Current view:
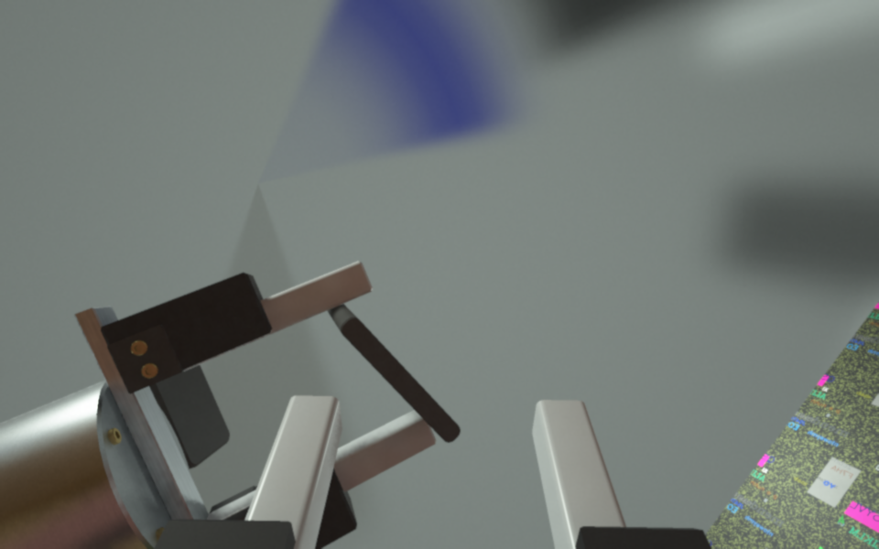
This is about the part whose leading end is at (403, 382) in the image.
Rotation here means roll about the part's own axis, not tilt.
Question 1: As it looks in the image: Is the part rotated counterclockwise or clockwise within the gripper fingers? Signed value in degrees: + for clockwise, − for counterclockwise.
-20
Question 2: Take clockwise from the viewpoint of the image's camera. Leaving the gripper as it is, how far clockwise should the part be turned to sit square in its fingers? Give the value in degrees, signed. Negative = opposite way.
20
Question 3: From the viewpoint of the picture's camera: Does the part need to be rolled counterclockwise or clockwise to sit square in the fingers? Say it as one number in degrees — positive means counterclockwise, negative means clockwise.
-20
